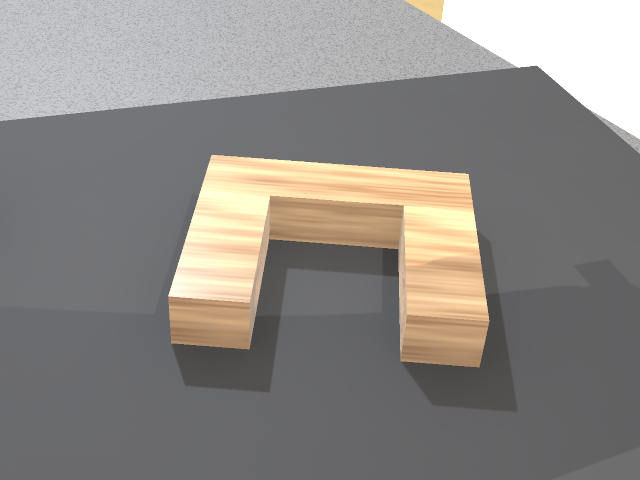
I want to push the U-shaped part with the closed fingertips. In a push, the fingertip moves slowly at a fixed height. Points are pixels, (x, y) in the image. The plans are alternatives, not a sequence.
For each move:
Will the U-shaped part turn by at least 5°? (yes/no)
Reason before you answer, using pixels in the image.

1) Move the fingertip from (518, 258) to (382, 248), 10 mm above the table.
Center of mass: (333, 240)
Looking along the push, its line passes 1 mm left of the center of mass.
That leaves almost no lever to turn it.
Answer: no

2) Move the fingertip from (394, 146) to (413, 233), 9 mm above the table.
Center of mass: (333, 240)
Looking along the push, its line passes 35 mm left of the center of mass.
Pushing on the left turns it clockwise.
Answer: yes

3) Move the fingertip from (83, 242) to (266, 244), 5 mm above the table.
Center of mass: (333, 240)
Looking along the push, its line passes 4 mm left of the center of mass.
That leaves almost no lever to turn it.
Answer: no

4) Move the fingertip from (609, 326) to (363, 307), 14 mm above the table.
Center of mass: (333, 240)
Looking along the push, its line passes 45 mm left of the center of mass.
Pushing on the left turns it clockwise.
Answer: yes

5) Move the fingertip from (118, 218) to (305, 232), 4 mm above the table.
Center of mass: (333, 240)
Looking along the push, its line passes 14 mm left of the center of mass.
Pushing on the left turns it clockwise.
Answer: yes
